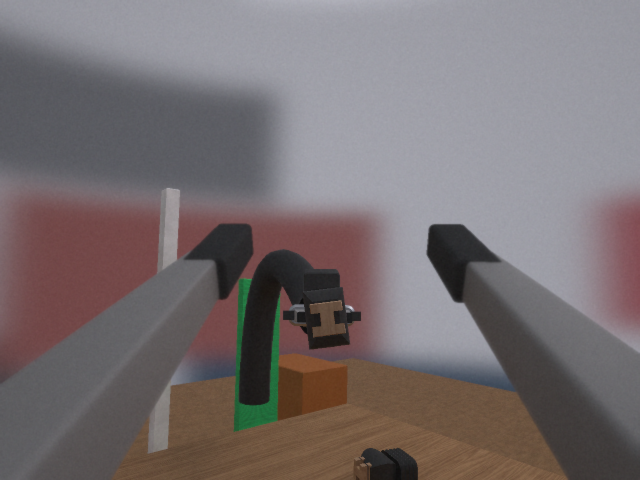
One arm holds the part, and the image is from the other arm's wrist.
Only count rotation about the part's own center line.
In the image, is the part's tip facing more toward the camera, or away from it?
Toward
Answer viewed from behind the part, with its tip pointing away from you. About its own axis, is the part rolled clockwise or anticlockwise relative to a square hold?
Clockwise
